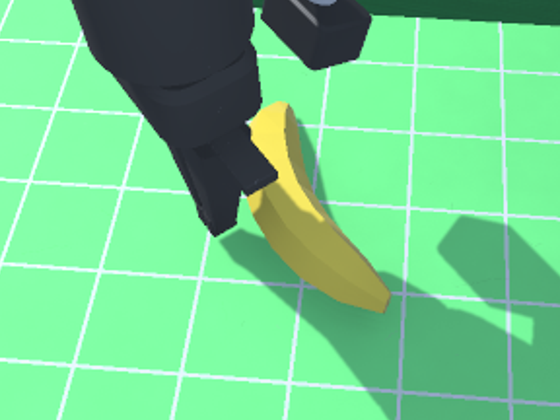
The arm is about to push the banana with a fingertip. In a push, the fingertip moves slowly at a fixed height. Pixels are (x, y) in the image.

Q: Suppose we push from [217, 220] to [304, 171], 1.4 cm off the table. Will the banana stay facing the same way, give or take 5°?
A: No.

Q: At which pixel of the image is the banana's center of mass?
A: [295, 202]

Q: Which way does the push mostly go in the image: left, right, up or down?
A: right
